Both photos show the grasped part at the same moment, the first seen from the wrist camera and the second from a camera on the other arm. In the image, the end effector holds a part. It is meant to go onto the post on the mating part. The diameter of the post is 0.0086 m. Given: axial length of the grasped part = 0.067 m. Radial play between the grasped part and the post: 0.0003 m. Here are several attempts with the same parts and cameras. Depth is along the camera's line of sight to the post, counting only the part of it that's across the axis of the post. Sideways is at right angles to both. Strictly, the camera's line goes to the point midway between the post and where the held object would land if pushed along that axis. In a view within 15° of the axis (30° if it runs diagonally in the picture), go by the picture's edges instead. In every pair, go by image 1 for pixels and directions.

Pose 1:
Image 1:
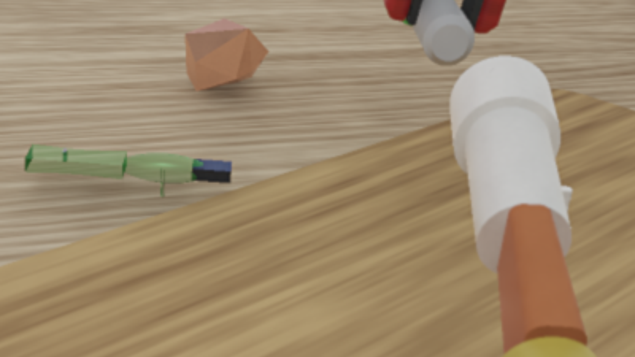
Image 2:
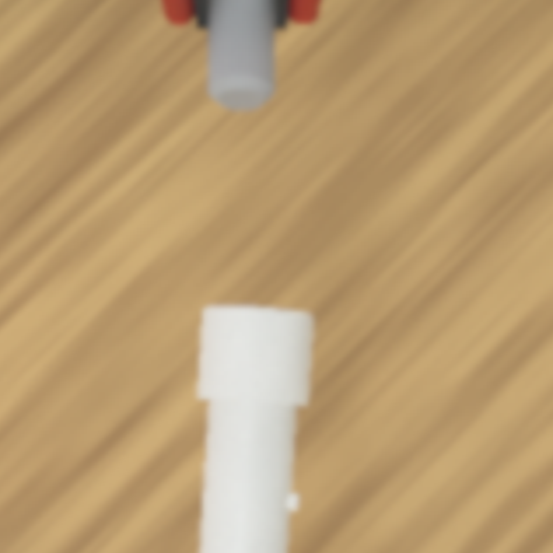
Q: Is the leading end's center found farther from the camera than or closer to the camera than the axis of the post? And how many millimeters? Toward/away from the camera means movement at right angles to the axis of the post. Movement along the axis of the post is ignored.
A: Farther, 1 mm

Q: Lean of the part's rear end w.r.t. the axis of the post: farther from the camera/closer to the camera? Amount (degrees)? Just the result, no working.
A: Farther, 6°

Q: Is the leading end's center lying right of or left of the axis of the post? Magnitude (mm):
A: Right, 2 mm

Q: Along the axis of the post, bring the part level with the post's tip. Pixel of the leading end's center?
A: (464, 42)

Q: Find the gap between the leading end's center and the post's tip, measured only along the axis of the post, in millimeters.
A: 29 mm

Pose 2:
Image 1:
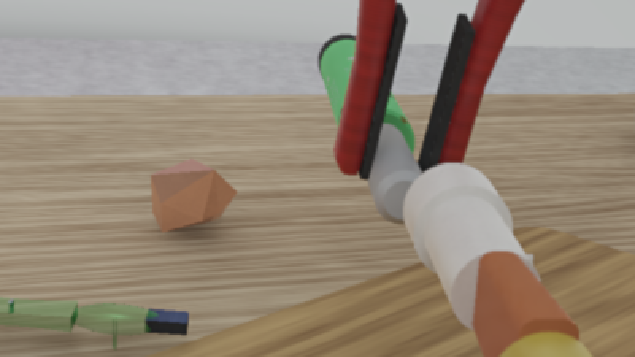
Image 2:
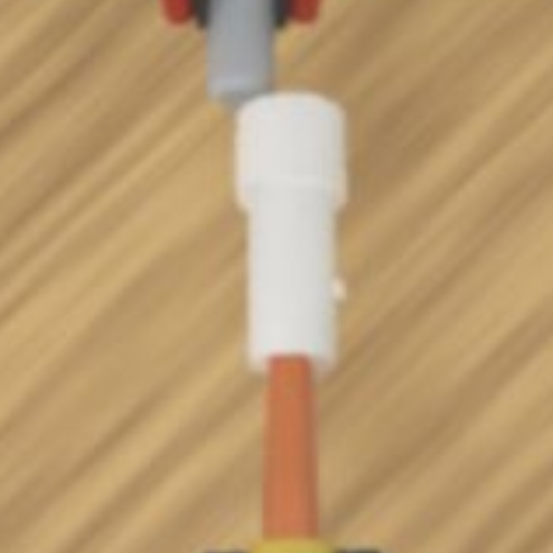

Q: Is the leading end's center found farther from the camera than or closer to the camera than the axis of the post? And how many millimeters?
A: Farther, 3 mm

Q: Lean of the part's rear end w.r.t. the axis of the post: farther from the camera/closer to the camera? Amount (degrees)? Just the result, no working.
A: 0°

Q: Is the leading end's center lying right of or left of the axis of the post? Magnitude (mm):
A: Right, 6 mm

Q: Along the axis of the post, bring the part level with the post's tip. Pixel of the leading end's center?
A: (446, 202)

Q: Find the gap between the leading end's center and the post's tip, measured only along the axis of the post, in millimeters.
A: 3 mm

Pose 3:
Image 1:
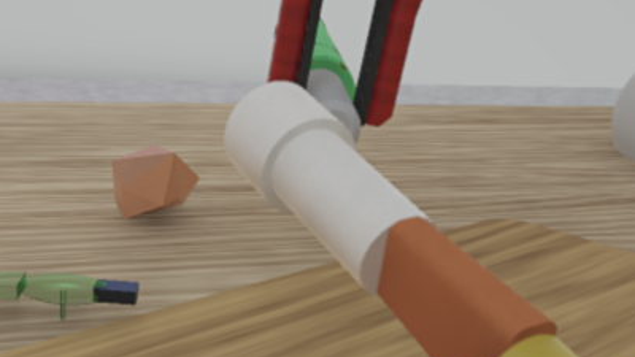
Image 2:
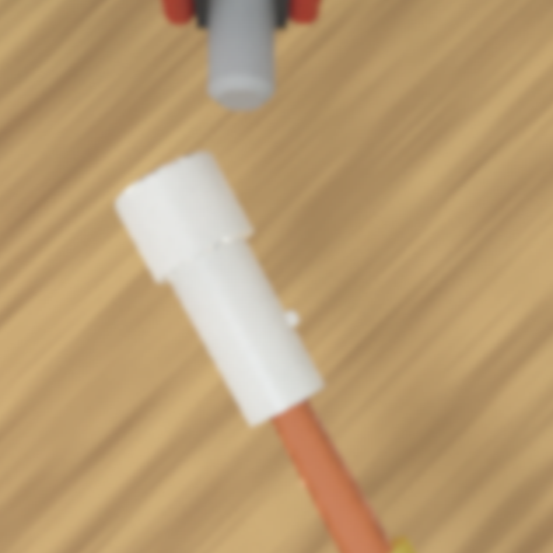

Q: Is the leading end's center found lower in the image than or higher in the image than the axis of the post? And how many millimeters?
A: Higher, 3 mm

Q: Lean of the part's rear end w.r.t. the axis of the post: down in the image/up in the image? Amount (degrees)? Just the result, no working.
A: Down, 17°

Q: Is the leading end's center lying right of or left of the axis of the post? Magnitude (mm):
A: Left, 10 mm

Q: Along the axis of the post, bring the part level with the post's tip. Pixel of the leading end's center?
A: (267, 112)

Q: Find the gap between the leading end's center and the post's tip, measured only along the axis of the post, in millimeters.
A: 11 mm

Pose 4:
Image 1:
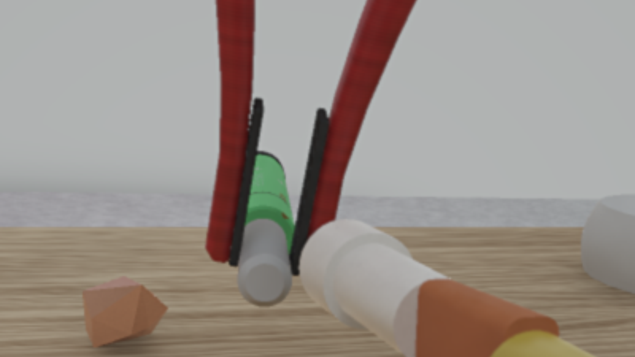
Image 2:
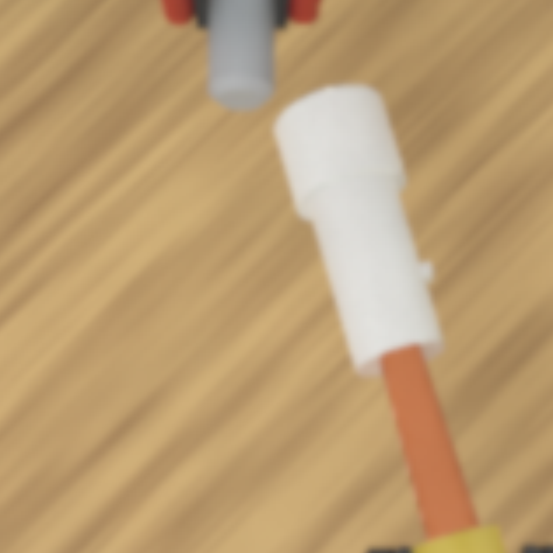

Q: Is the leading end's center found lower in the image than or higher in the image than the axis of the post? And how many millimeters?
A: Higher, 4 mm

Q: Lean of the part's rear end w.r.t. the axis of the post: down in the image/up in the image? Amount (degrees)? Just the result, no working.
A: 0°

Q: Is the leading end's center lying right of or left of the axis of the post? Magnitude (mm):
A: Right, 12 mm

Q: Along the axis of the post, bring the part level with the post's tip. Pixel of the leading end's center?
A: (340, 257)

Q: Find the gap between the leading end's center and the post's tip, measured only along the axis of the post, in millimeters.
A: 5 mm
